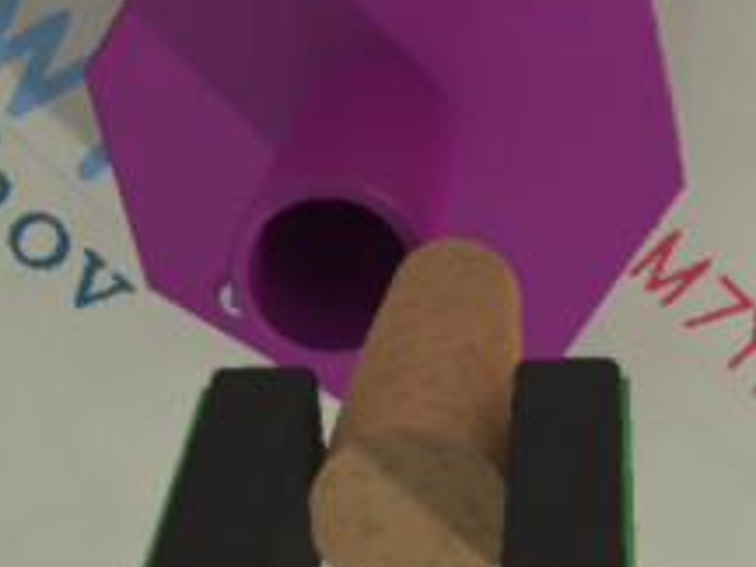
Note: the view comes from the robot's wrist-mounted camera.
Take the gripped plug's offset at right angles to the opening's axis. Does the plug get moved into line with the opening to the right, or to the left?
left

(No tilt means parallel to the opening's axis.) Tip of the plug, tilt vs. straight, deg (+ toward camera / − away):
4°
